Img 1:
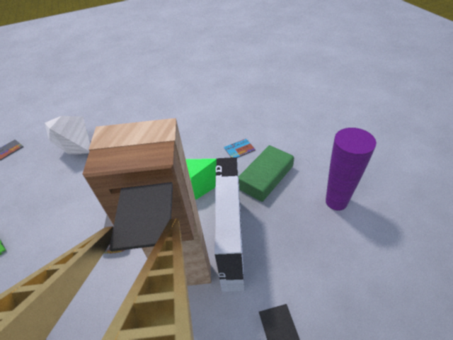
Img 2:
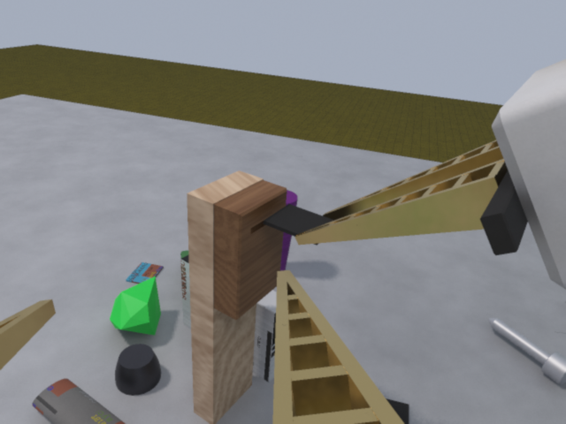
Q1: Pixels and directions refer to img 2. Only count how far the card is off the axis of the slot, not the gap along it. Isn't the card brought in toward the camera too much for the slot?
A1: No
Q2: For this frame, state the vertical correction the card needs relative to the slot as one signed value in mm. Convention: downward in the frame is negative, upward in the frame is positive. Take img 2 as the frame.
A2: -6 mm
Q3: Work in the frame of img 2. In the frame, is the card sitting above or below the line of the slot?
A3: Above
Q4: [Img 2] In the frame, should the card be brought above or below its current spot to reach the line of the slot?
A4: Below
